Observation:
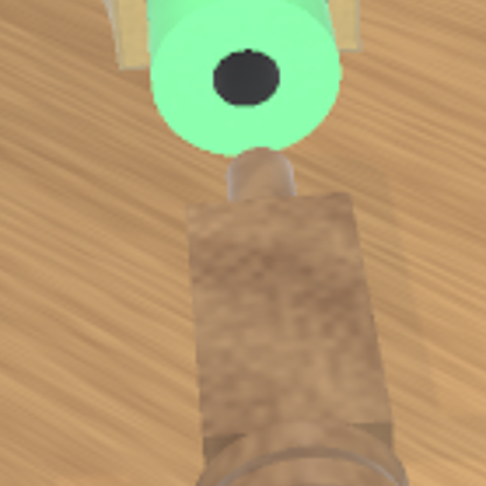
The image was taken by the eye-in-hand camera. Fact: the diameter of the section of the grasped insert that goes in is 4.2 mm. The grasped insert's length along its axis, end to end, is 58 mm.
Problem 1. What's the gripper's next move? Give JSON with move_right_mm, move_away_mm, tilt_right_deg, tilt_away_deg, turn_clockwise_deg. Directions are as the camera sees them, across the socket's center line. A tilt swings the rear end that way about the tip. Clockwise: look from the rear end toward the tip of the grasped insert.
{"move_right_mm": 0.0, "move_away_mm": 0.0, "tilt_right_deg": 0, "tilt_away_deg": 0, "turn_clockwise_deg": 0}
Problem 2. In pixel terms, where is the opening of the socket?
[246, 78]
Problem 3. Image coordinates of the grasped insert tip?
[259, 173]
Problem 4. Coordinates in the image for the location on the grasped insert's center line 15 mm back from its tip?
[279, 328]
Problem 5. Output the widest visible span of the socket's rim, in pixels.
68
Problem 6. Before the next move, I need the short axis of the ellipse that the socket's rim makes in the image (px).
57
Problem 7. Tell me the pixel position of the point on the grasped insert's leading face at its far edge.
[263, 199]
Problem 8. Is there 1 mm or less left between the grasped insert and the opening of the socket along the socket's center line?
No
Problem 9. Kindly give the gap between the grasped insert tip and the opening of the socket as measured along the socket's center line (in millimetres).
10.9
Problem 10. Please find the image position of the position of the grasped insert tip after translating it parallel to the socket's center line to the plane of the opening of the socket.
[246, 78]
